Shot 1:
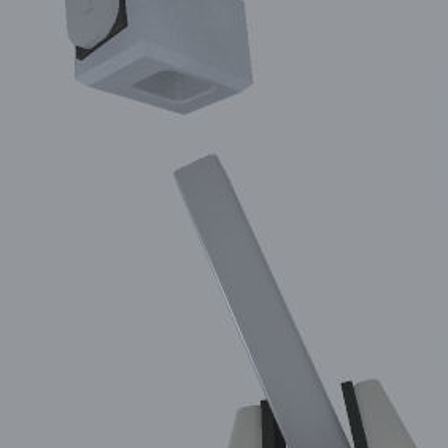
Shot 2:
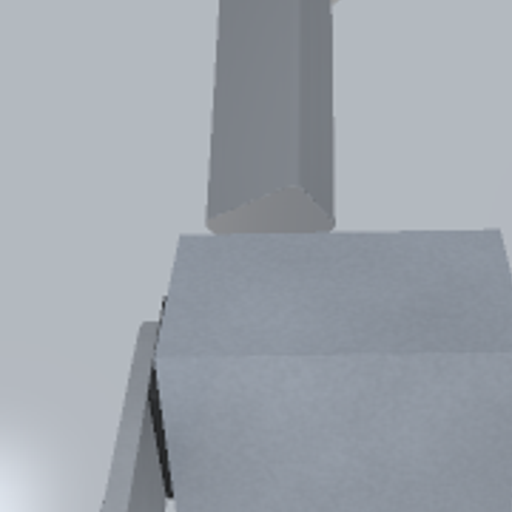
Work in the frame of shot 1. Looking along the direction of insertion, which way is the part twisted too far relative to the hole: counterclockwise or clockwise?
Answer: clockwise
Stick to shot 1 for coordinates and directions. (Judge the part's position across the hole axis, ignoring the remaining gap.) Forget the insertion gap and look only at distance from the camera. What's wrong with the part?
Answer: Too far from the camera.
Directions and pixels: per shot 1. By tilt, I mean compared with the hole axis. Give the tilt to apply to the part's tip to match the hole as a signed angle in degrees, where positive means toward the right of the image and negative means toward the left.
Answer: +16°
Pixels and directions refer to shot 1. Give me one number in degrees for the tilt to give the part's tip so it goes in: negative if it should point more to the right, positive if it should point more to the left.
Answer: -16°
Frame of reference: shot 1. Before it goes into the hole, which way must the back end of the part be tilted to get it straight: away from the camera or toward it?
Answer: The back end must be tilted 15° away from the camera.
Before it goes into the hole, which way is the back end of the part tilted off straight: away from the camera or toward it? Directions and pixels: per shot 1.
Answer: The back end is tilted 15° toward the camera.
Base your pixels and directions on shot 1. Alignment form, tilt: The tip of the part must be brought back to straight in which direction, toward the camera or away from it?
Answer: The tip must be brought back 15° toward the camera.
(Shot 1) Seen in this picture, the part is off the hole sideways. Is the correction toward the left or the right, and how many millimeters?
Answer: Toward the left, 5.4 mm
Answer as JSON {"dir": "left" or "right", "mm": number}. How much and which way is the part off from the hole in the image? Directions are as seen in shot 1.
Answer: {"dir": "right", "mm": 5.4}
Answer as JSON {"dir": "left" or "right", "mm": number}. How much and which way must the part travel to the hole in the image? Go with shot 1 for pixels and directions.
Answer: {"dir": "left", "mm": 5.4}
